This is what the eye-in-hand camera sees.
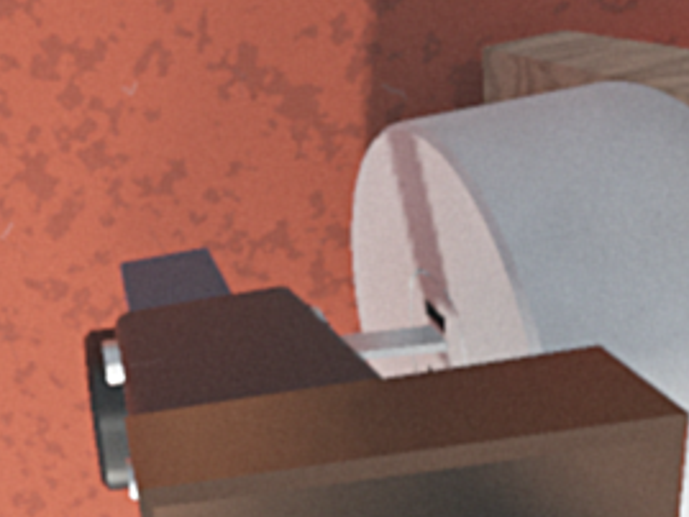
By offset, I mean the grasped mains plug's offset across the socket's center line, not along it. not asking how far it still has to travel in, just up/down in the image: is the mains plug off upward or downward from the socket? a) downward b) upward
a
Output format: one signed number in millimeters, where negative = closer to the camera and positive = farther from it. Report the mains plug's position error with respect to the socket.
-5
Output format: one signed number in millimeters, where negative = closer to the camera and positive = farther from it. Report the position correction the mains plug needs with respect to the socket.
5
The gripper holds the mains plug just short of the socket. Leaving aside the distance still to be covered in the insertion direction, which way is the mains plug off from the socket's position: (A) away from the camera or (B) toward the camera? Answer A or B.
B
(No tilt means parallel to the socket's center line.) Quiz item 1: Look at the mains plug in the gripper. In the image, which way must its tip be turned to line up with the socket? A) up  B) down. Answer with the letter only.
A
